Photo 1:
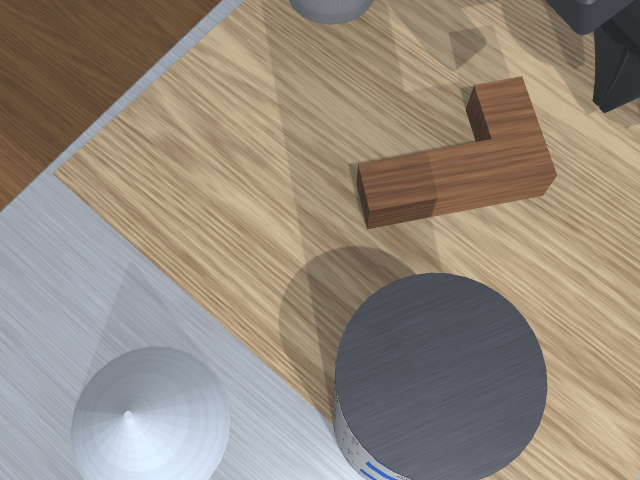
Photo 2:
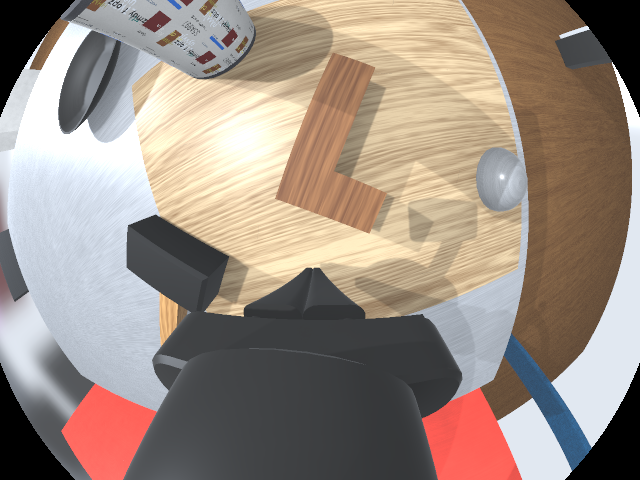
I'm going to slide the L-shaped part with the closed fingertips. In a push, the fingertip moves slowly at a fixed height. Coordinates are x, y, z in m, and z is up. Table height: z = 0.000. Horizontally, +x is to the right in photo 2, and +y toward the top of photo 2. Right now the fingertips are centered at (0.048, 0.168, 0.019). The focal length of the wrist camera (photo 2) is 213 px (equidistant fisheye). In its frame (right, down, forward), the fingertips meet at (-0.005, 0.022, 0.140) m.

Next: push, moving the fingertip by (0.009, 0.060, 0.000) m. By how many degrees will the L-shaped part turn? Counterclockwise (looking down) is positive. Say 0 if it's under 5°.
0

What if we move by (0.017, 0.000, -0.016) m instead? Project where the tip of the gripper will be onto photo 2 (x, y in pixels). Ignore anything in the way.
(337, 263)

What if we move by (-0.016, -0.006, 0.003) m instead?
(289, 282)
